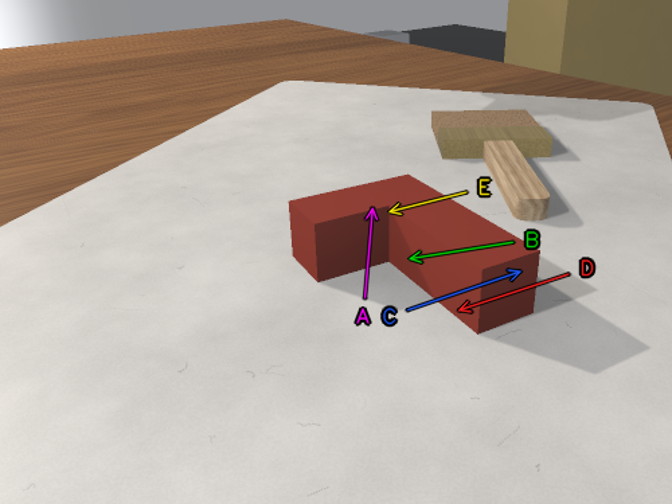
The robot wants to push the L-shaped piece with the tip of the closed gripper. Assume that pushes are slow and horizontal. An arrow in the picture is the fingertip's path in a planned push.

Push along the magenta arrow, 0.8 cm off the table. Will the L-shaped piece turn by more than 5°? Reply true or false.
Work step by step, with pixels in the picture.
The push goes from (365, 298) to (372, 208).
In the picture, it goes mostly up.
The center of mass is at (409, 240). Projected to the push's height, it's at (409, 251).
The push's line passes left of the center of mass.
Pushing up, left of the center of mass, turns it clockwise.
Answer: true
